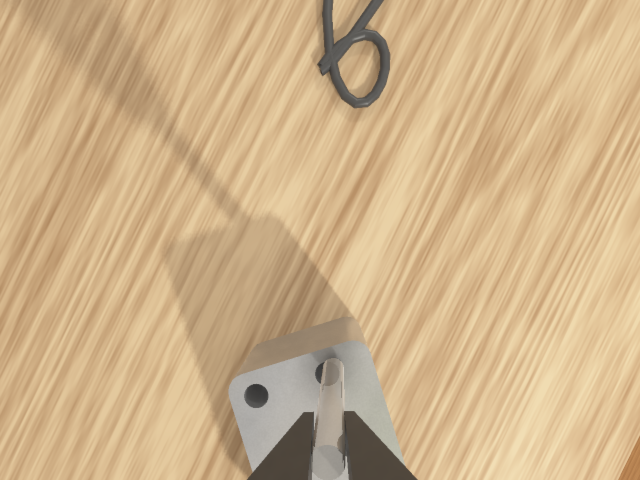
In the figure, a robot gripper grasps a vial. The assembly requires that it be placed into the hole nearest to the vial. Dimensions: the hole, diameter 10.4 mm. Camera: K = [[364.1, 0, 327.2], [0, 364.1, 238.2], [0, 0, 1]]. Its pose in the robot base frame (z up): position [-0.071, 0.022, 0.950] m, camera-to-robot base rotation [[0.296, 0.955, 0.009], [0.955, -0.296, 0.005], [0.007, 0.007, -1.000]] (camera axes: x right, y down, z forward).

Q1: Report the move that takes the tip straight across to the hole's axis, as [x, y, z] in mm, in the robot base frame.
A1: [2.7, -3.5, 0.0]

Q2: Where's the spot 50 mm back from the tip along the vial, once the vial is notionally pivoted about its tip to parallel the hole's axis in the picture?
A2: (337, 431)

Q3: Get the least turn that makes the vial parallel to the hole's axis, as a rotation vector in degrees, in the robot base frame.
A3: [-2, 1, 0]

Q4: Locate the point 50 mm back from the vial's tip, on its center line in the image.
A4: (329, 431)

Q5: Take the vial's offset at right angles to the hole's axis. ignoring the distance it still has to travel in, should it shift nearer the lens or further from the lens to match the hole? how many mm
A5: further from the lens, 3.5 mm

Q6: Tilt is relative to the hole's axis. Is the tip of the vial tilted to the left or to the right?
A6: The tip is tilted to the right.

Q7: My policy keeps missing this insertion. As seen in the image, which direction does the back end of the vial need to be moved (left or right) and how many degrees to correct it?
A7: Right, 3 degrees

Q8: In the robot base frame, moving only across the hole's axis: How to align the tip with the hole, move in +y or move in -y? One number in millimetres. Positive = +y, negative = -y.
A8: -3.5

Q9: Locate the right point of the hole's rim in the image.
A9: (339, 373)

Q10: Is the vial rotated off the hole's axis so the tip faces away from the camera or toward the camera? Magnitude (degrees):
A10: 0 degrees

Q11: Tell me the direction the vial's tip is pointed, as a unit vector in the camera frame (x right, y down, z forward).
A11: [0.04, -0.01, 1.00]

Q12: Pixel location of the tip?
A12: (333, 367)

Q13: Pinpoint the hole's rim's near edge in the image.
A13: (326, 361)

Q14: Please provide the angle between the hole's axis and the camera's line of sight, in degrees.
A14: 21 degrees

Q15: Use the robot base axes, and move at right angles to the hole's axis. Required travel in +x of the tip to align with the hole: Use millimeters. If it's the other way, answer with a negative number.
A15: 2.7

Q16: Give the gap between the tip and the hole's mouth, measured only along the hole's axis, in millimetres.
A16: 2.5 mm

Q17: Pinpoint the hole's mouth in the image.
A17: (327, 373)

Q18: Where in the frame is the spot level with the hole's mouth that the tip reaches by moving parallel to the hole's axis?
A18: (333, 365)

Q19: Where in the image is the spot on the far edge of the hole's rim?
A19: (327, 385)
